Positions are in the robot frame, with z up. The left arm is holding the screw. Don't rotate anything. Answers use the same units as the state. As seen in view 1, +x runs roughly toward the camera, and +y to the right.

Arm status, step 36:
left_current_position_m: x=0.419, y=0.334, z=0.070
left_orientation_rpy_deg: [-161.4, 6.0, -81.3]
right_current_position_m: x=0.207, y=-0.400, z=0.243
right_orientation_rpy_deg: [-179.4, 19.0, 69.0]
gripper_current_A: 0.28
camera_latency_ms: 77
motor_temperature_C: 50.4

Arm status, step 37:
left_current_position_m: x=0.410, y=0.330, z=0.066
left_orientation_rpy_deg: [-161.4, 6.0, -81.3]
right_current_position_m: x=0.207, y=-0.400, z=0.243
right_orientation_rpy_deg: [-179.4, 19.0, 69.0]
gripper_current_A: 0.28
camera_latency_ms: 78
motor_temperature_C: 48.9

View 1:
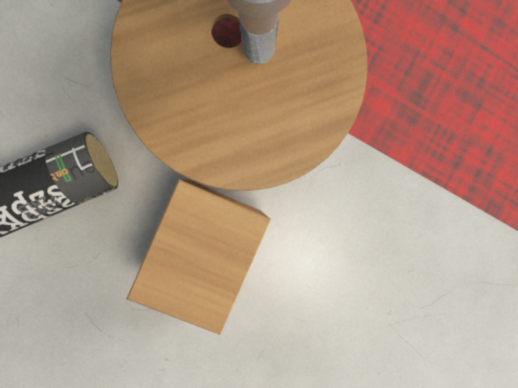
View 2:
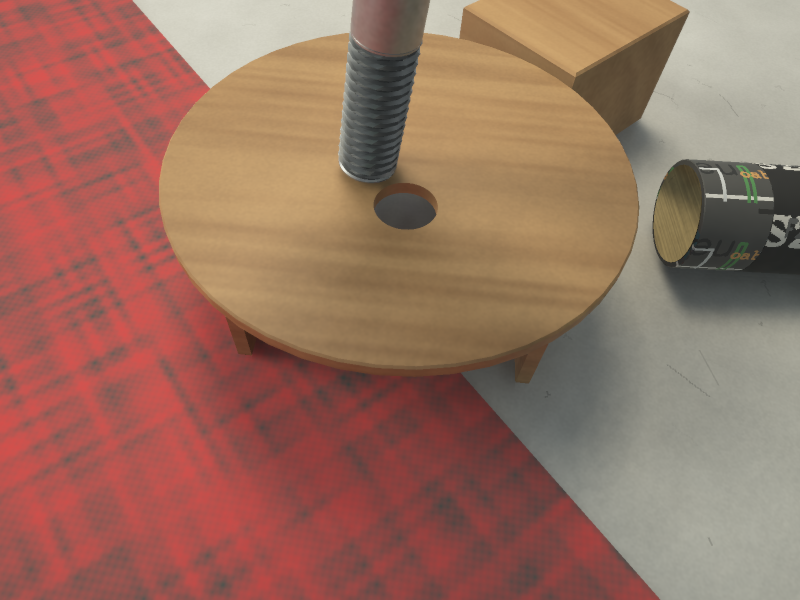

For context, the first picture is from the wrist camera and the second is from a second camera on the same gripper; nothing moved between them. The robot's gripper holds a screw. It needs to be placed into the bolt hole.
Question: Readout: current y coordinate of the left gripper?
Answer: 0.330 m
